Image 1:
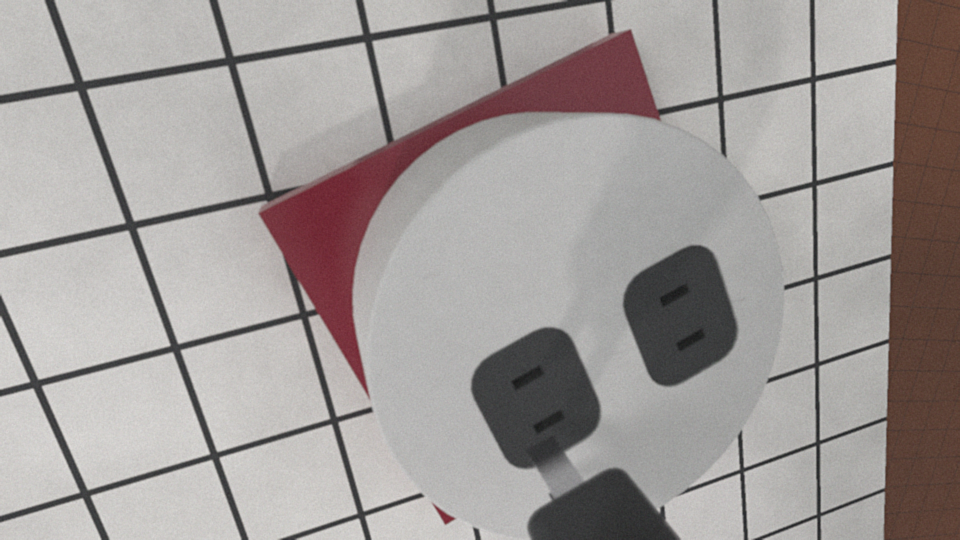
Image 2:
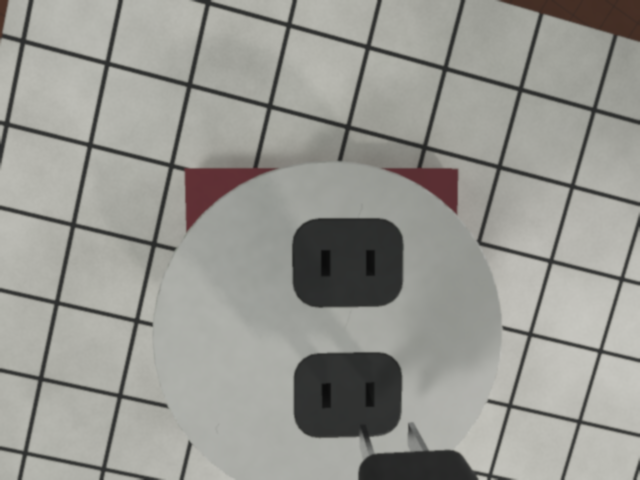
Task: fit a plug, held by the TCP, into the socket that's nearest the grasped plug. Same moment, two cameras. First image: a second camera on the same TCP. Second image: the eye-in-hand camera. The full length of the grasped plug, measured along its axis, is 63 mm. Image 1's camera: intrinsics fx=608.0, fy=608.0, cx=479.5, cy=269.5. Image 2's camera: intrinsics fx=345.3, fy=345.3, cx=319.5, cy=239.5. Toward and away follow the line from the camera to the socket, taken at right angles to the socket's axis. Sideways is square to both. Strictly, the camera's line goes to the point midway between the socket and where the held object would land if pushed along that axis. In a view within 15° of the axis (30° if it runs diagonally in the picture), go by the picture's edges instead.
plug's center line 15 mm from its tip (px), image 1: x=580, y=512
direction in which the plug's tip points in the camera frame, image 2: [-0.07, -0.08, 0.99]
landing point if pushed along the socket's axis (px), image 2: x=378, y=411
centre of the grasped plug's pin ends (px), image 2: x=386, y=433
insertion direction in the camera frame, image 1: [-0.26, -0.25, 0.93]
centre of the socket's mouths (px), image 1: x=538, y=400
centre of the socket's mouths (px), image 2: x=348, y=395
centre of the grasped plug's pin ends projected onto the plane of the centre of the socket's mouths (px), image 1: x=533, y=441
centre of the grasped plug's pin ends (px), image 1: x=551, y=466
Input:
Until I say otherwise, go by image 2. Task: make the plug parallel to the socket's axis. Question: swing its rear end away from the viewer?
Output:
no
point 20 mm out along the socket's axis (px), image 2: x=358, y=439
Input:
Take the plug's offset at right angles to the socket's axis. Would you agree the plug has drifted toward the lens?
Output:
No
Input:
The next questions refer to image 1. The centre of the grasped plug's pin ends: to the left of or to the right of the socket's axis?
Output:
left
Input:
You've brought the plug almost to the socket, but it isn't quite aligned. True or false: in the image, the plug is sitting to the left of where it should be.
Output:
True
